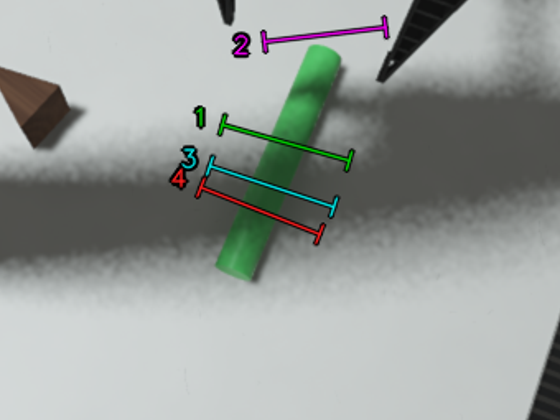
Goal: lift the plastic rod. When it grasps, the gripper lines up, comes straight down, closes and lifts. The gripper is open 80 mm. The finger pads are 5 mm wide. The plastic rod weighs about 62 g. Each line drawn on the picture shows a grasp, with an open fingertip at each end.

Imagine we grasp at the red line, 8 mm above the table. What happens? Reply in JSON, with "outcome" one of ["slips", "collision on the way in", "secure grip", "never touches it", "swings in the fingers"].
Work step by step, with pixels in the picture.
Open fingertips: [200, 187] and [319, 234]
Way in: clear.
The fingers overlap it by 16 mm from their tips.
Width at the pads: 23 mm
Once gripped, the pads press on it head-on.
Weight: about 62 g
Center of mass: [280, 160], 34 mm horizontally from the middle of where it's gripped
The pads can hold that.
Answer: {"outcome": "secure grip"}
